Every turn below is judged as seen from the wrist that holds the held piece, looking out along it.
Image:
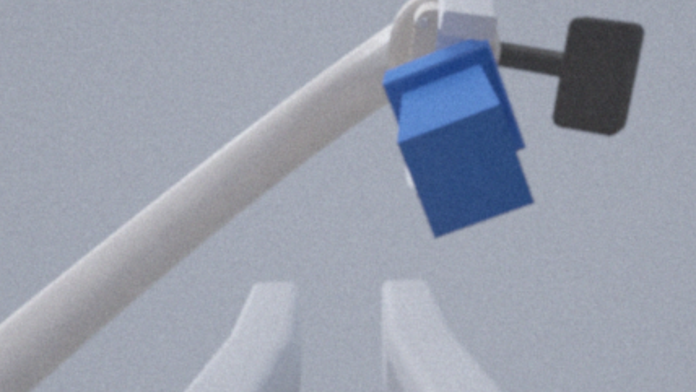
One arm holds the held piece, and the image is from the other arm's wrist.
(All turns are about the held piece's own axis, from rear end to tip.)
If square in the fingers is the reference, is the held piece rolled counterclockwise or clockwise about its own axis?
clockwise
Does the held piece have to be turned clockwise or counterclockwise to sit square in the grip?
counterclockwise
